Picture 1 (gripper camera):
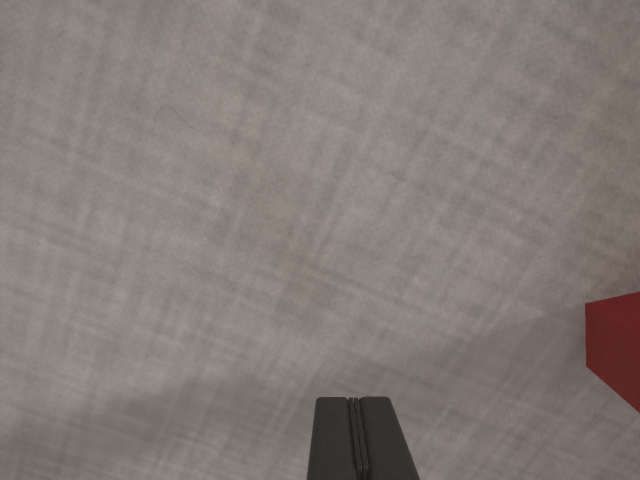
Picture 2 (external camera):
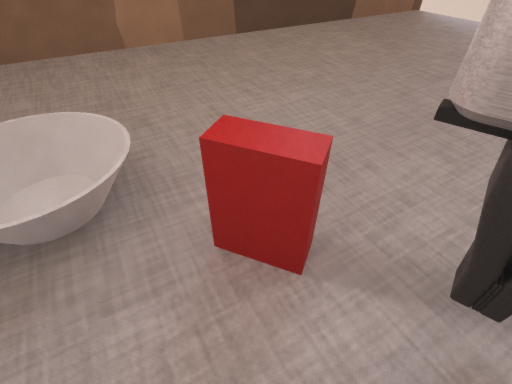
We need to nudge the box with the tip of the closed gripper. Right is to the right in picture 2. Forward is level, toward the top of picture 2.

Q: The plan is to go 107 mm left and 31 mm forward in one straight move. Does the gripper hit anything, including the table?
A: Yes.
